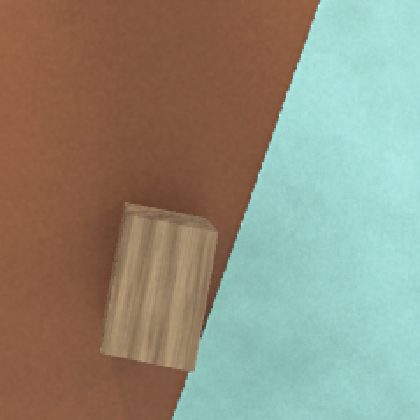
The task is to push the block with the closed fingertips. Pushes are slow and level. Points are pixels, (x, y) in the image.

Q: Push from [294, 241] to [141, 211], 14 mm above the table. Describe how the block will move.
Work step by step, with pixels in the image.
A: In the image, it goes mostly left.
The center of mass is at [157, 281].
The push's line passes above the center of mass.
Pushing left, above the center of mass, turns it counterclockwise.
Answer: It slides, and turns counterclockwise by about 70° (seen from above).
